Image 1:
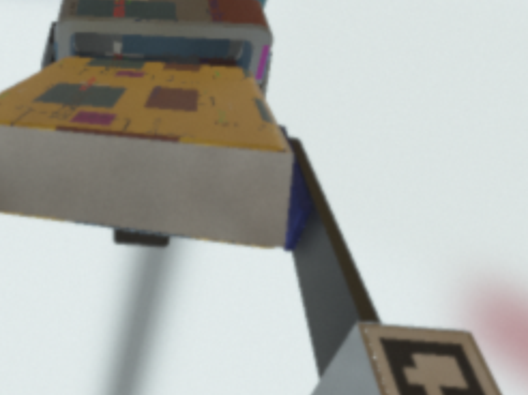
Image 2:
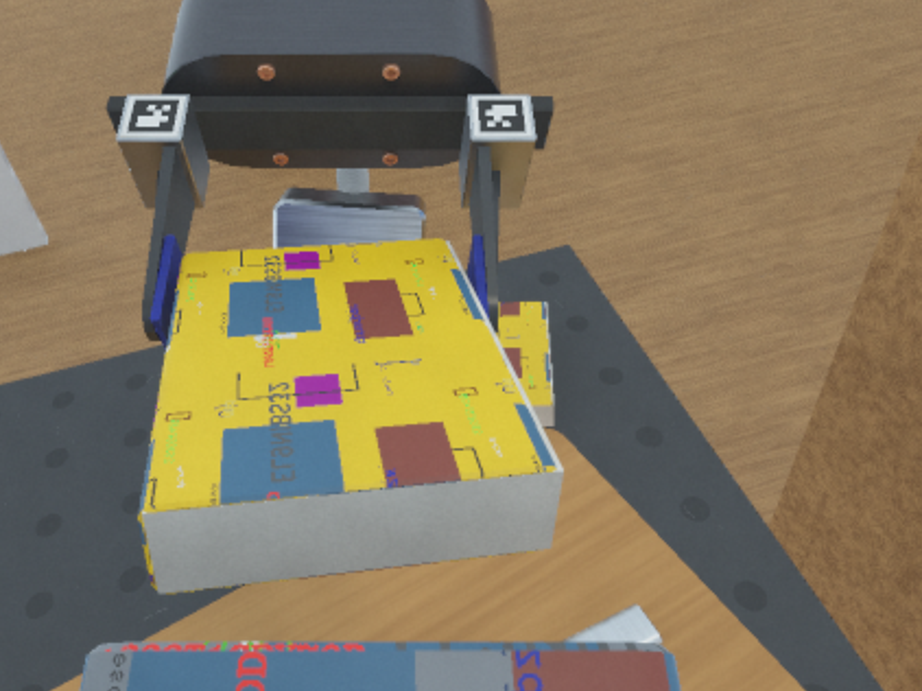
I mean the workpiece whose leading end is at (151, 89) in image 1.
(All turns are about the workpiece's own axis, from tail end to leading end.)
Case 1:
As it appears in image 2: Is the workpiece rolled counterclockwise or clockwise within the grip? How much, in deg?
Clockwise, 0.6 degrees
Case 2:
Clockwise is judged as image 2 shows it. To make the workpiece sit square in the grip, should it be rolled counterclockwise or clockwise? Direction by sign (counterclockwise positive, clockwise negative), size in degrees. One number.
0.6
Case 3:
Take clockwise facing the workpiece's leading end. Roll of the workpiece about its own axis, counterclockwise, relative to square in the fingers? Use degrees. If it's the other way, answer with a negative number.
-0.6
